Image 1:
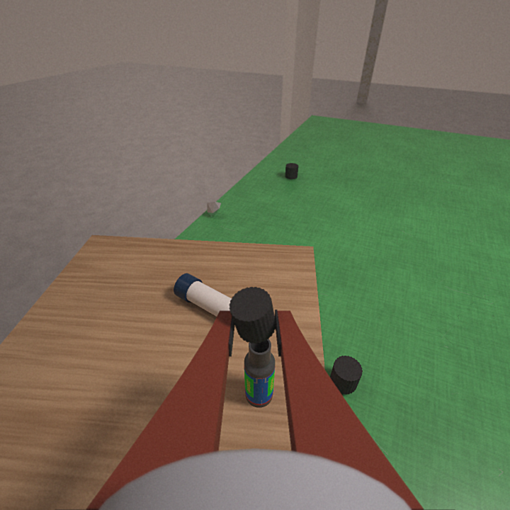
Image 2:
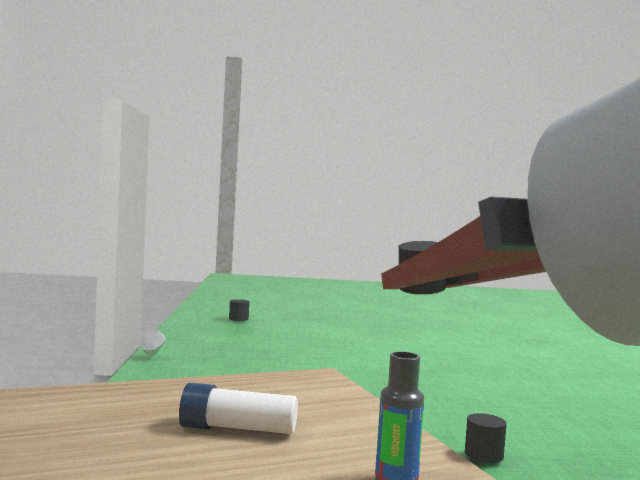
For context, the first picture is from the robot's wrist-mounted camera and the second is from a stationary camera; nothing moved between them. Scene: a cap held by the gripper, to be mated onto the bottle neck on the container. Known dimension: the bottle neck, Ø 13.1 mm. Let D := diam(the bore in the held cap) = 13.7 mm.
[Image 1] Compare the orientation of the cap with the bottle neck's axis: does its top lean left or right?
left
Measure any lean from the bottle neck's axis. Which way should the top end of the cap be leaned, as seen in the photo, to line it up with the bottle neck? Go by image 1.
Right
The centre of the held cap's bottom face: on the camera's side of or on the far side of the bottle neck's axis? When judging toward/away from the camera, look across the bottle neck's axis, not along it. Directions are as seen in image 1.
camera's side
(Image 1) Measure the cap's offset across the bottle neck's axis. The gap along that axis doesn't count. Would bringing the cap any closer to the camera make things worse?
Yes
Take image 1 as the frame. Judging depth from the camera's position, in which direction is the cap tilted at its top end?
Toward the camera's position
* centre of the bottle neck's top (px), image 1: [259, 344]
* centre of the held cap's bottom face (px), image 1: [256, 325]
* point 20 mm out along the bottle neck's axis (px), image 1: [260, 322]
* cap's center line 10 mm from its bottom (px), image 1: [253, 313]
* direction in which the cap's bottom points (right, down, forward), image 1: [0.16, 0.72, 0.68]
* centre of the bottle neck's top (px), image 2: [405, 355]
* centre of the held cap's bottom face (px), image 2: [422, 287]
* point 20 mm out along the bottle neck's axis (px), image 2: [408, 309]
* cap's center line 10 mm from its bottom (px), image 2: [422, 264]
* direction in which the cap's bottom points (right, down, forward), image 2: [0.05, 0.98, 0.20]
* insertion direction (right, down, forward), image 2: [-0.06, 1.00, 0.07]
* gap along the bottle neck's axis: 0.0313 m
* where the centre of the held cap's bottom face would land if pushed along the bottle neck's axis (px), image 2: [416, 362]
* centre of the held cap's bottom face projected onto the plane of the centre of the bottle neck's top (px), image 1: [256, 362]
